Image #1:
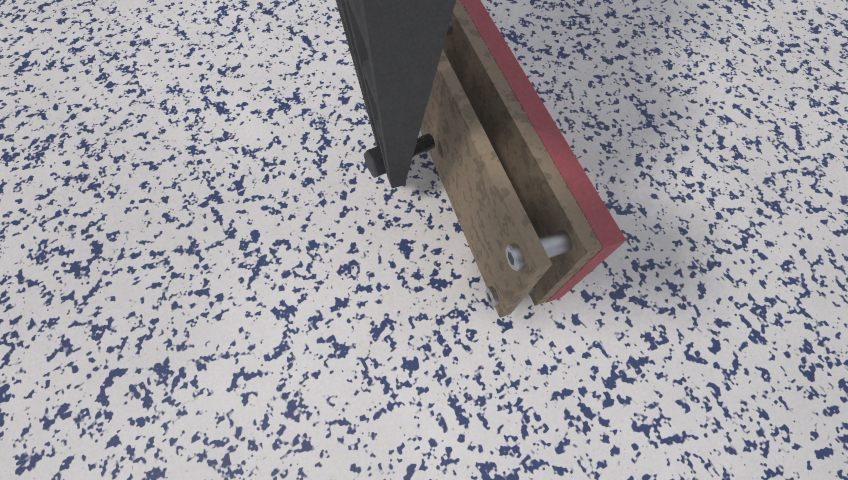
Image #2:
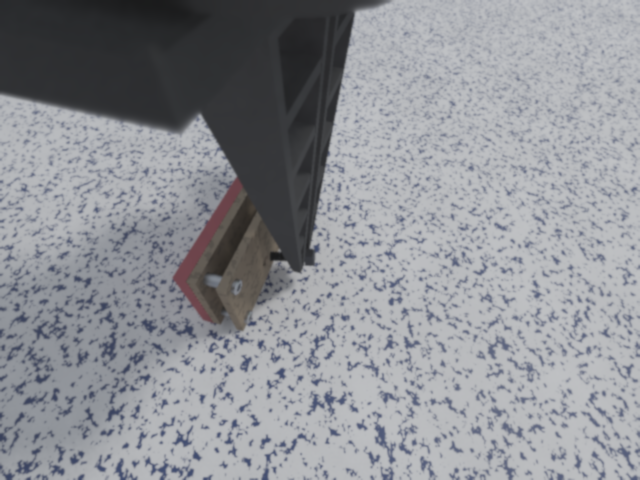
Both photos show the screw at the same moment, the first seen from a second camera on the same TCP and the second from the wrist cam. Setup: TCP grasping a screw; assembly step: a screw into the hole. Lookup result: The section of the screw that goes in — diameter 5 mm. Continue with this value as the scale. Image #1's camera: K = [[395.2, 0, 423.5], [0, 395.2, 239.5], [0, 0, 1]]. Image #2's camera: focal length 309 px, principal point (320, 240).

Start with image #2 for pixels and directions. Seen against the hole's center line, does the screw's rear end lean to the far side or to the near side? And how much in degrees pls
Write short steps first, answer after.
If it were straight, the screw would be seen about 75° from end-on
It's seen about 76° from end-on
Its rear end leans 76 - 75 = 1° to the far side, so its tip points to the near side
=> 1° to the far side

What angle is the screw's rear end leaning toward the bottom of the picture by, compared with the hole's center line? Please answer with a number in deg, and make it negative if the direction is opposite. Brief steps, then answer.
Tip at (270, 256)
20 mm back along its center line: (312, 257)
If it were straight, that would be at (311, 266)
The difference has a component of 9.2 px toward the top of the picture
At about 2.16 px/mm, that's 9.2 / 2.16 = 4.3 mm
Its rear end leans asin(4.3 / 20) = 12° that way, so its tip points toward the bottom of the picture
=> -12

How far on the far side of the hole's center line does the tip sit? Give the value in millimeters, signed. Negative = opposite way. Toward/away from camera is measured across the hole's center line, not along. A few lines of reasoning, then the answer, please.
Image #2: tip at (270, 256), hole at (265, 260)
Image #1: tip at (431, 140), hole at (439, 148)
Let g be the gap along the axis, d the offset away from image #2's camera, and s the offset downward in image #2
s ≈ -2.8 mm
In image #2 it looks 1.7 mm out along the axis: 0.96 g + 0.27 d = 1.7
In image #1 it looks -2.9 mm across the axis (down is positive): 0.9 d - 0.43 s = -2.9
Solving: g = 3.1 mm, d = -4.6 mm
=> -4.6
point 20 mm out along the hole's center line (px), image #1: (379, 165)
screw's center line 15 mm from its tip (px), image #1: (387, 157)
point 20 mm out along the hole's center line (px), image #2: (304, 271)
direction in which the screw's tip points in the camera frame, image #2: [-1.00, -0.03, 0.09]
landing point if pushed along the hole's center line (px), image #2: (264, 254)
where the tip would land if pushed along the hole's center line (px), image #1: (440, 138)
